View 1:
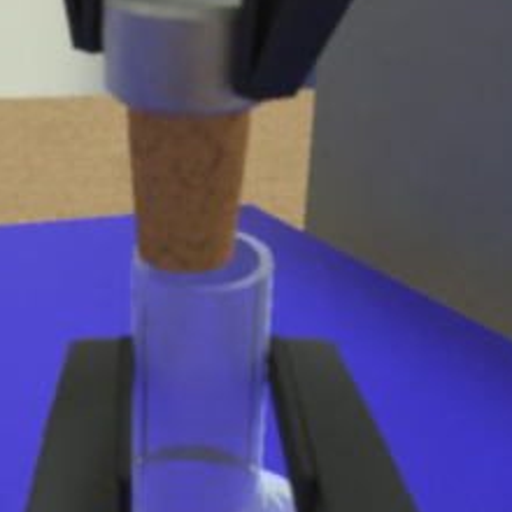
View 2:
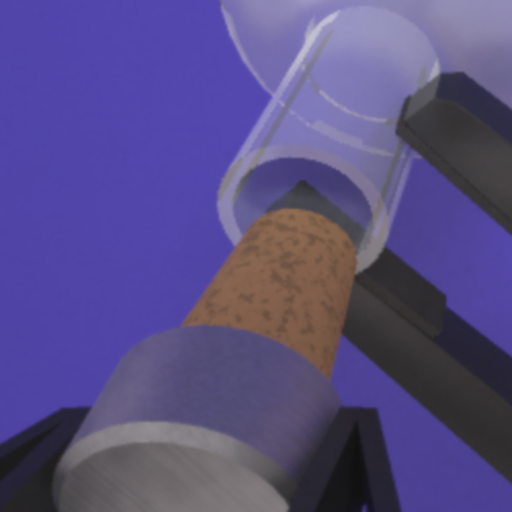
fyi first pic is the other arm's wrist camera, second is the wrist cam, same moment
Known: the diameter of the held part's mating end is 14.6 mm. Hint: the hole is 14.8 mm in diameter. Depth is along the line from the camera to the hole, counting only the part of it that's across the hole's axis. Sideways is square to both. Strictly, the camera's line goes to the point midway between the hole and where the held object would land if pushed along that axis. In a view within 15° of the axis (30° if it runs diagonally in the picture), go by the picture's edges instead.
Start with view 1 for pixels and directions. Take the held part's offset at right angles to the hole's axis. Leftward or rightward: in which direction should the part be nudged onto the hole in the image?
Rightward

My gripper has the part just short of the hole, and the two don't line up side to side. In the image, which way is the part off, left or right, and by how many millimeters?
Left, 2 mm

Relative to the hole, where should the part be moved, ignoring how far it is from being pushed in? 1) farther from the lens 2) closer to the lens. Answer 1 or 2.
1

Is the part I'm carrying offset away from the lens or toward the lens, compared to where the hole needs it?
It's offset toward the lens.

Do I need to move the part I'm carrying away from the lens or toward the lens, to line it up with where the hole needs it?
I need to move it away from the lens.
